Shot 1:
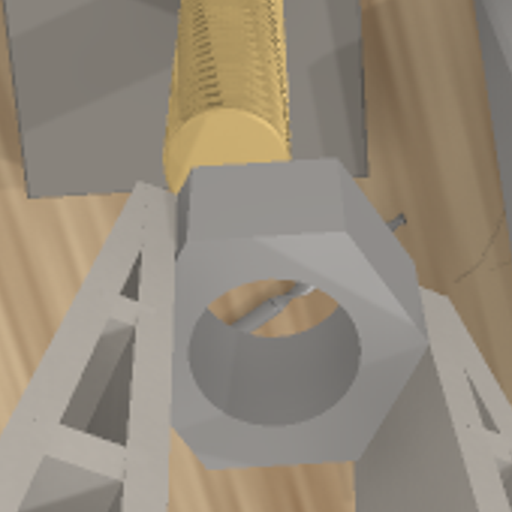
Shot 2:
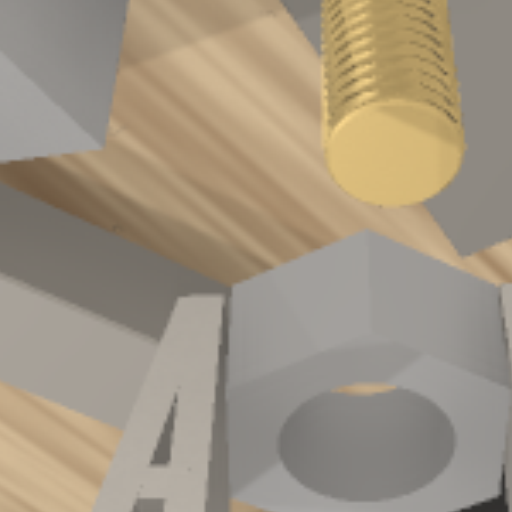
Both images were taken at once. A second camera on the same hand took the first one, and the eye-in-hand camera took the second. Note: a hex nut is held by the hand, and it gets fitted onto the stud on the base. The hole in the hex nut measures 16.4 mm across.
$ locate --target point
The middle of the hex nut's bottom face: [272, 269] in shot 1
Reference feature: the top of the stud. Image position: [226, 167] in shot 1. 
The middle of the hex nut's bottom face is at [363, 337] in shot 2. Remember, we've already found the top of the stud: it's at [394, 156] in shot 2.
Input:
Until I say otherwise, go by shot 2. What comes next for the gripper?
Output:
Move the hex nut 4.2 mm right and 3.4 mm to the near side. Then slide it straight on.
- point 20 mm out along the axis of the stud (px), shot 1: [223, 263]
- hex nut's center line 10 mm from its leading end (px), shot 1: [274, 330]
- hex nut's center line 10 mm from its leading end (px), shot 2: [365, 414]
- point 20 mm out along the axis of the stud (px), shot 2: [402, 285]
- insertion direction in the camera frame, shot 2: [-0.03, -0.60, 0.80]
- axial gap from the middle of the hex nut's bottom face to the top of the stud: 23.6 mm
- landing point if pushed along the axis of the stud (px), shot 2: [357, 182]
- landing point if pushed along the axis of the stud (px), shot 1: [269, 155]
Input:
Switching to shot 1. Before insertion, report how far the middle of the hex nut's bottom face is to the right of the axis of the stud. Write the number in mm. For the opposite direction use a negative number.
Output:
5.2
